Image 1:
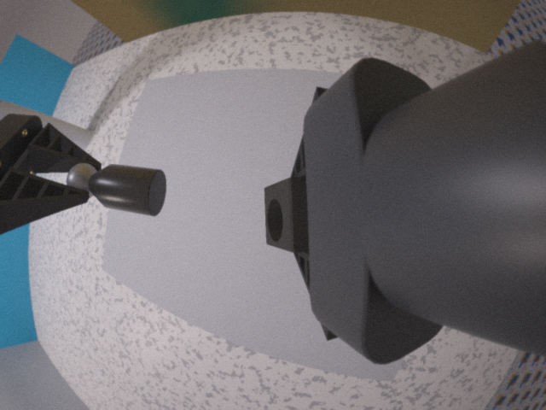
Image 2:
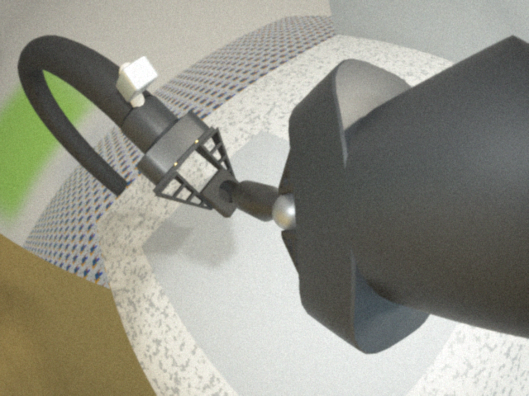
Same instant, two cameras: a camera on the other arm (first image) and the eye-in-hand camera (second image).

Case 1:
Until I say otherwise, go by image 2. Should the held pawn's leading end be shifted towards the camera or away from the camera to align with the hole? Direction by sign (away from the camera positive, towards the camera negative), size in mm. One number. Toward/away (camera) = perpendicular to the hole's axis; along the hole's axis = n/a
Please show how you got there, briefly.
Image 2: leading end at (246, 195), hole at (229, 191)
Image 1: leading end at (158, 193), hole at (274, 220)
Let g be the gap along the axis, d the offset away from image 2's camera, and s the offset downward in image 2
s ≈ 8.2 mm
In image 2 it looks 11.6 mm out along the axis: 0.38 g + 0.92 d - 0.04 s = 11.6
In image 1 it looks 62.2 mm out along the axis: 0.94 g + 0.21 d + 0.29 s = 62.2
Solving: g = 66.9 mm, d = -14.7 mm
=> 14.7

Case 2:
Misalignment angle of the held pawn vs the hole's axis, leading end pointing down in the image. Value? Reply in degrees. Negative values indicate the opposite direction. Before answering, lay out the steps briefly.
Leading end at (246, 195)
50 mm back along its center line: (284, 209)
If it were straight, that would be at (280, 187)
The difference has a component of 22.6 px down in the image
At about 1.59 px/mm, that's 22.6 / 1.59 = 14.2 mm
Its tail end leans asin(14.2 / 50) = 16° that way, so its leading end points up in the image
=> -16

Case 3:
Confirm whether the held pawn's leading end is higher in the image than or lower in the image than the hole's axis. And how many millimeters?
lower, 8.2 mm
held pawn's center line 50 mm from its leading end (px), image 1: (90, 182)
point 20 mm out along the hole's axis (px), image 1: (242, 221)
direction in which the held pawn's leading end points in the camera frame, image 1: [0.98, 0.14, 0.11]
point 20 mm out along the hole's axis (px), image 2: (236, 189)
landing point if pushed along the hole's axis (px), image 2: (219, 202)
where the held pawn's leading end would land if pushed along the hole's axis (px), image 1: (274, 192)

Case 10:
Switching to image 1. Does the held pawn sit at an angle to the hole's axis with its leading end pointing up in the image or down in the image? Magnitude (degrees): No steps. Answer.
down, 9 deg
